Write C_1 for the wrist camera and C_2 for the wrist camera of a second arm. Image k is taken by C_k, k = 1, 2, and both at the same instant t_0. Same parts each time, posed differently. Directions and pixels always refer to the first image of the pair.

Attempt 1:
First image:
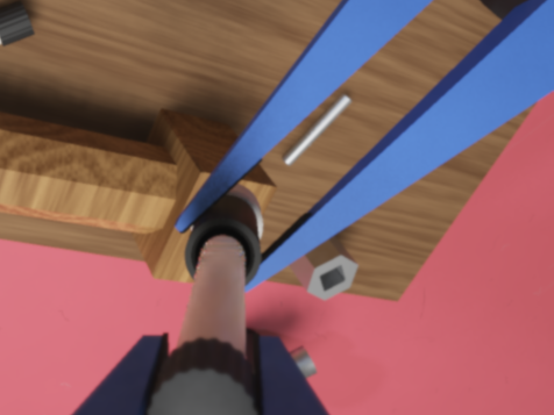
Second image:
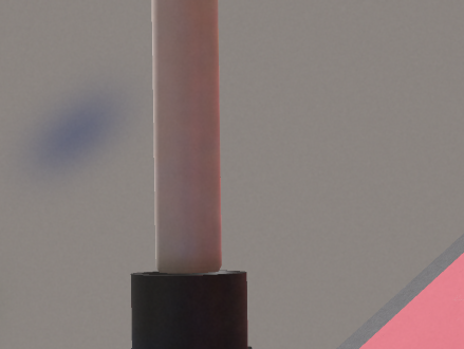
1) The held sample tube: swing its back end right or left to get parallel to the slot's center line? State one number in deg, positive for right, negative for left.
0
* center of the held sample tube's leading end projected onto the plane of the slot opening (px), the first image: (222, 256)

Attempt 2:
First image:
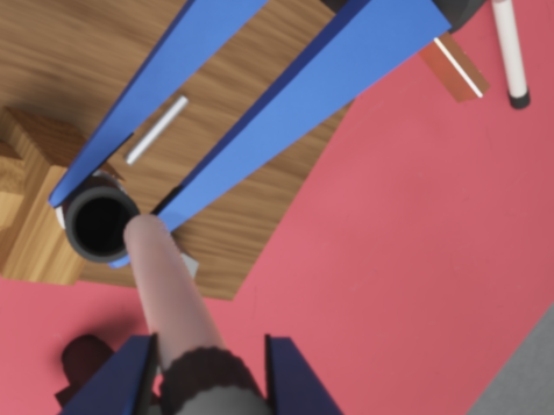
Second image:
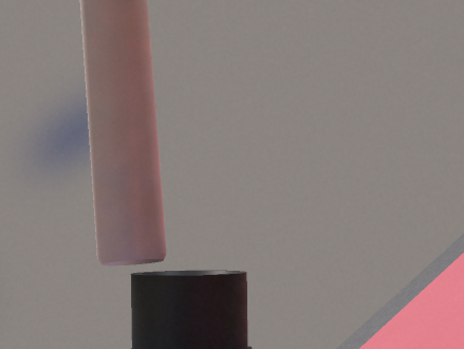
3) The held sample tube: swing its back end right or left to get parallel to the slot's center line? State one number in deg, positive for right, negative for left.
2
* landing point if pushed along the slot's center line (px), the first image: (144, 233)

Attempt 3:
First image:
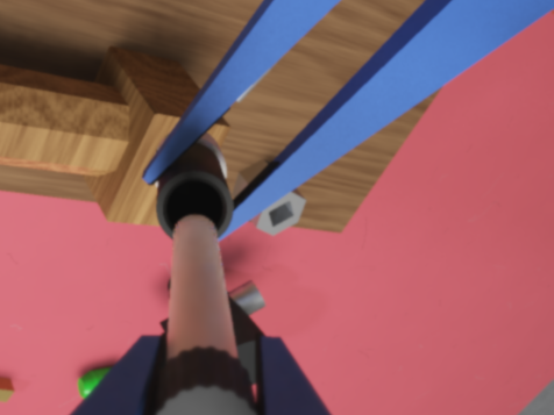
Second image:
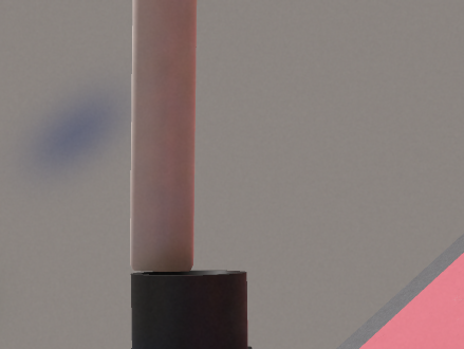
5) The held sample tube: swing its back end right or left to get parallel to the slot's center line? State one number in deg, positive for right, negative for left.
1
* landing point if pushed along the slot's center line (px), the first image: (195, 234)

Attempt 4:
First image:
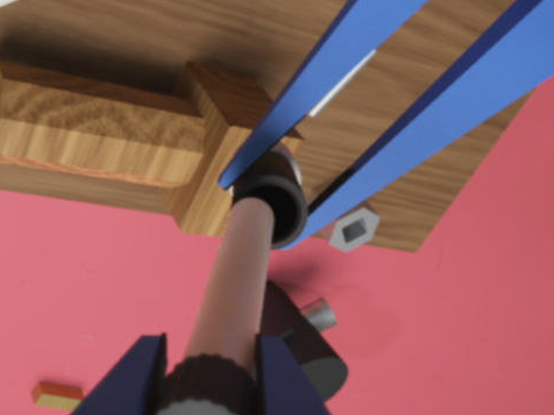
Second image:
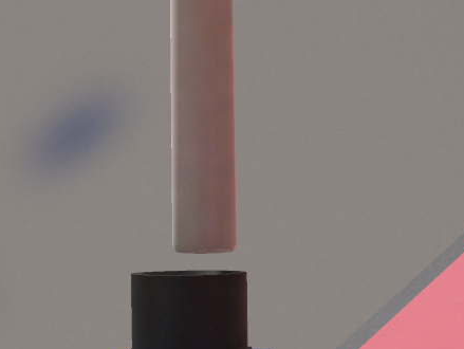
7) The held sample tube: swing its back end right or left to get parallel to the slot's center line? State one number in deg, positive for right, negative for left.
4
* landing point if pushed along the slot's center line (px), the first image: (251, 215)

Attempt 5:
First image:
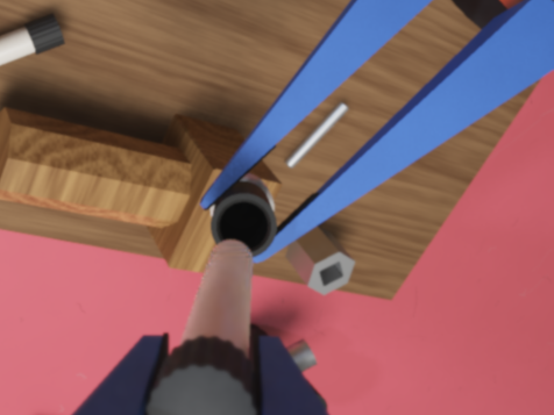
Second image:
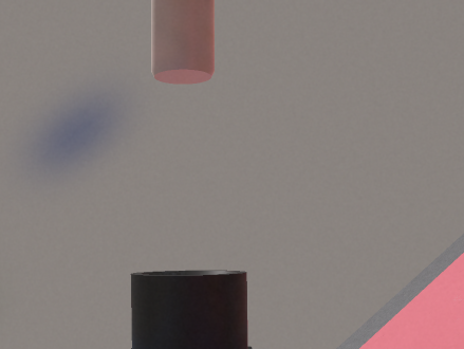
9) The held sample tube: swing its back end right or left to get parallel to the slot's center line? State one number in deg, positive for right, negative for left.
2
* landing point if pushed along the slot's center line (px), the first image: (231, 240)
